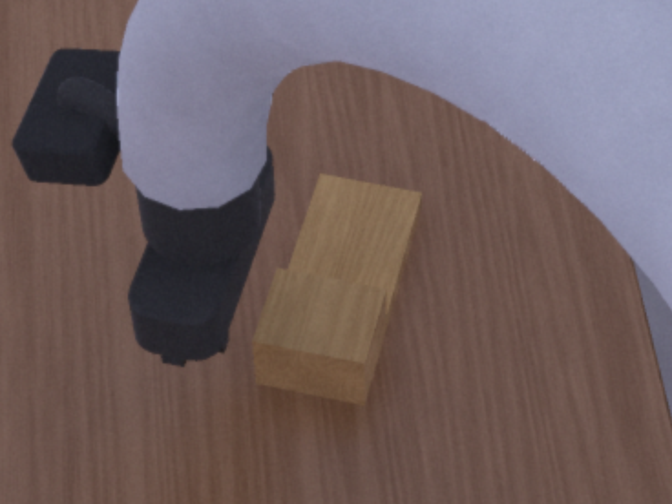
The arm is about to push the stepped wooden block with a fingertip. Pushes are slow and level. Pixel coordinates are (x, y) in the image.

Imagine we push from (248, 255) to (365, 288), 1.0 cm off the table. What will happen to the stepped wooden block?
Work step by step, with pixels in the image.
In the image, it goes mostly right.
The center of mass is at (333, 300). Projected to the push's height, it's at (334, 305).
The push's line passes above the center of mass.
Pushing right, above the center of mass, turns it clockwise.
Answer: It slides, and turns clockwise by about 30° (seen from above).
